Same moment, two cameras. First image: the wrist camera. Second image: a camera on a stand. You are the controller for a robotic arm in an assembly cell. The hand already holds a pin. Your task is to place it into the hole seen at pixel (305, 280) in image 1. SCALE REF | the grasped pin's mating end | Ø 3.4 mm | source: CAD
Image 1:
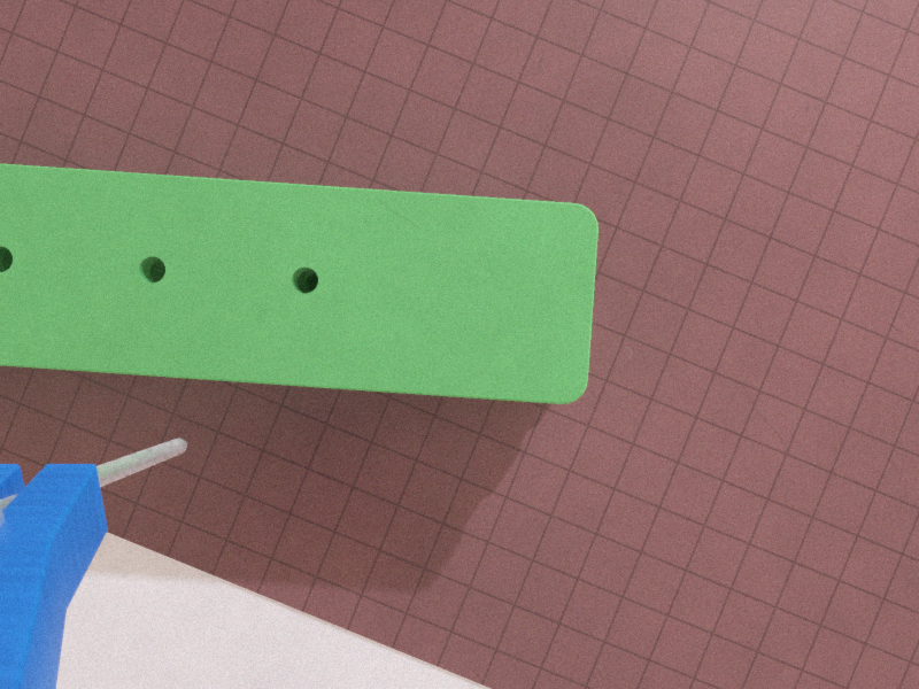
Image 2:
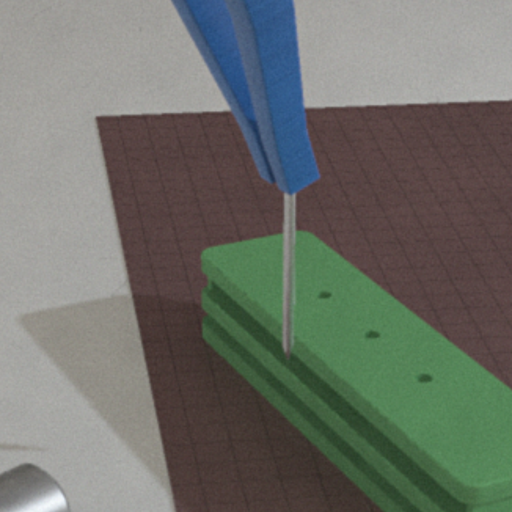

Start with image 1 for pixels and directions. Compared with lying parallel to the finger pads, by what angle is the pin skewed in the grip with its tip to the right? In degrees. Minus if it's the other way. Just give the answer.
0
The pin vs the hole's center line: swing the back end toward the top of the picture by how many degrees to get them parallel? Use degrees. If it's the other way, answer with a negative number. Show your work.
Tip at (186, 443)
30 mm back along its center line: (129, 465)
If it were straight, that would be at (129, 465)
The difference has a component of 0.0 px toward the top of the picture
At about 5.68 px/mm, that's 0.0 / 5.68 = 0.0 mm
Its back end leans asin(0.0 / 30) = 0° that way
Final answer: 0
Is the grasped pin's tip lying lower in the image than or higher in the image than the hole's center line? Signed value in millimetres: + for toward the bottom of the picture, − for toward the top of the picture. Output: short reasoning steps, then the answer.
Tip at (186, 443), hole at (305, 280)
Gap along the axis ≈ 4.7 mm
Pushed straight in, it lands at (194, 440)
Its miss has a component of 160.2 px toward the bottom of the picture
Scale that way ≈ 4.57 px/mm
Offset = 160.2 / 4.57 = 35.1 mm
Final answer: 35.1
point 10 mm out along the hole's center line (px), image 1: (295, 276)
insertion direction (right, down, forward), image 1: [0.00, -0.01, 1.00]
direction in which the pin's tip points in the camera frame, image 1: [0.00, -0.01, 1.00]
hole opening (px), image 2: (424, 378)
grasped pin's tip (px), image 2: (287, 359)
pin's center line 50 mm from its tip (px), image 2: (289, 209)
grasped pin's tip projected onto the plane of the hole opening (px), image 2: (287, 372)
